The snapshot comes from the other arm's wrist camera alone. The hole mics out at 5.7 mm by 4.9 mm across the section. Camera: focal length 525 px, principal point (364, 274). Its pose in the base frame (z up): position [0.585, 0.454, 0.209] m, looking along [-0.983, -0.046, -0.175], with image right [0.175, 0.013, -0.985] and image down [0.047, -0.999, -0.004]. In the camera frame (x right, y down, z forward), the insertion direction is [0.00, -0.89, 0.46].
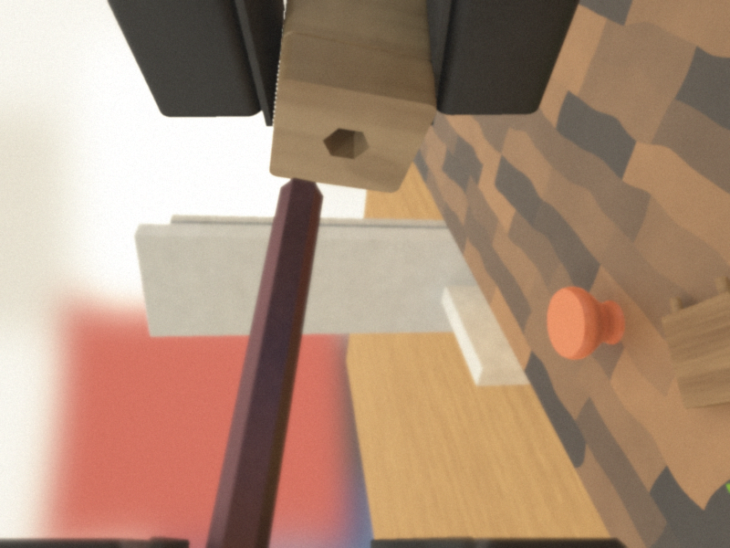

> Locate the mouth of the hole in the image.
(346, 144)
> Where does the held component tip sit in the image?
(302, 189)
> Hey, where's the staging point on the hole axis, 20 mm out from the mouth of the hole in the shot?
(343, 299)
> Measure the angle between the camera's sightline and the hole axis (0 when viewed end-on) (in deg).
49°
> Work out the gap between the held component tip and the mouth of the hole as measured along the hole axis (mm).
7.3 mm
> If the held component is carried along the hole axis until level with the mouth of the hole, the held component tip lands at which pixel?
(305, 137)
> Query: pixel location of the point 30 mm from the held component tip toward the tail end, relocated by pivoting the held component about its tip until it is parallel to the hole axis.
(283, 483)
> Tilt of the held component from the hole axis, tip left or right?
Right
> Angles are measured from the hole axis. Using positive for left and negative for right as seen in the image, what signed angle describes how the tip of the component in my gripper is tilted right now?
-5°
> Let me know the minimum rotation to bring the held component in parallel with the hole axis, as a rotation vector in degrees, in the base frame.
[5, 3, 0]
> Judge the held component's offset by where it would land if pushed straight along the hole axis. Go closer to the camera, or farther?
Farther.
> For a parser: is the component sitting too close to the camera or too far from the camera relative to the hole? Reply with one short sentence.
It is too close to the camera.
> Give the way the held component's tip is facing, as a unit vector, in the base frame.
[-0.49, 0.86, -0.17]
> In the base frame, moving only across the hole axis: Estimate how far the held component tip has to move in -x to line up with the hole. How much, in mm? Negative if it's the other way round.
0.1
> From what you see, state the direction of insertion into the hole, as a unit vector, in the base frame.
[-0.49, 0.87, -0.07]
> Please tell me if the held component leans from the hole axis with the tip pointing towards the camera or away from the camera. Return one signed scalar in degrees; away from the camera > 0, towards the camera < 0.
1
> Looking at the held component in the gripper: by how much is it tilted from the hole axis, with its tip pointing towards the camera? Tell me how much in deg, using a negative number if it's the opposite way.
-1
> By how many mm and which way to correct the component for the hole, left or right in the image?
4.8 mm right
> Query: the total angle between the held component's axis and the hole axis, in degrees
5°
